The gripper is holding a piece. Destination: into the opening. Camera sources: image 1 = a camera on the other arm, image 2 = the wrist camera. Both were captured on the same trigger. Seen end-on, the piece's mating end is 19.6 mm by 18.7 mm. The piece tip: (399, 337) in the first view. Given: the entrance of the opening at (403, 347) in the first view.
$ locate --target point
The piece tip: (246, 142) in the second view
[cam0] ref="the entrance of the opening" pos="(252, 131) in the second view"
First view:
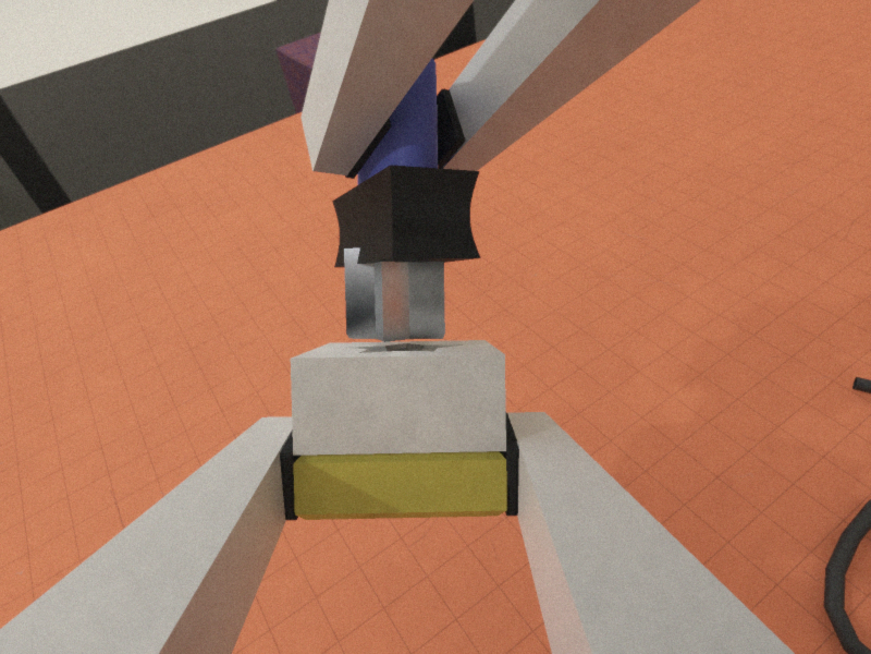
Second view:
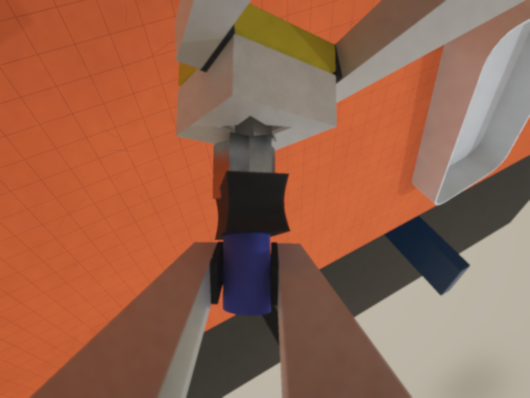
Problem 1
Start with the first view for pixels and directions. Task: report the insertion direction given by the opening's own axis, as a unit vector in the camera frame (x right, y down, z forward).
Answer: [0.02, 1.00, 0.04]
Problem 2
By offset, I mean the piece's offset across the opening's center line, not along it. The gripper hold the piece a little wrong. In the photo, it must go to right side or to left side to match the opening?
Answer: Right side
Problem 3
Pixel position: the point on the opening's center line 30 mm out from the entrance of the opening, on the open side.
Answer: (400, 186)
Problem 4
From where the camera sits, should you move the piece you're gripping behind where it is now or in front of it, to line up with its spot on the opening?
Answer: In front
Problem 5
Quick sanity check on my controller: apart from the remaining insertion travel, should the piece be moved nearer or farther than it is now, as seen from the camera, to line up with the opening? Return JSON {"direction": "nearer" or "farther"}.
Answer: {"direction": "nearer"}
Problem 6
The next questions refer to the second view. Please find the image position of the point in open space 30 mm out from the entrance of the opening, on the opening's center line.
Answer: (251, 234)
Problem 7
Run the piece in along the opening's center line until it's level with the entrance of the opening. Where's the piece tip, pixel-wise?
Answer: (246, 136)
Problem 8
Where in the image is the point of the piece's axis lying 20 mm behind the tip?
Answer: (246, 206)
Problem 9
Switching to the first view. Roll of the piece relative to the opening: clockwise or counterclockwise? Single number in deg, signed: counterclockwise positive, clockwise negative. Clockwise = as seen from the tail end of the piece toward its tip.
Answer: +23
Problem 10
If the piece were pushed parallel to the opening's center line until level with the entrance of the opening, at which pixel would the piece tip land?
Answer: (399, 345)
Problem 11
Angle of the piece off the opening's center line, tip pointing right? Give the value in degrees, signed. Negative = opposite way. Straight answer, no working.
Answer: 0
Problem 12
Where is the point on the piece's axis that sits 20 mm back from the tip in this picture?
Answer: (397, 234)
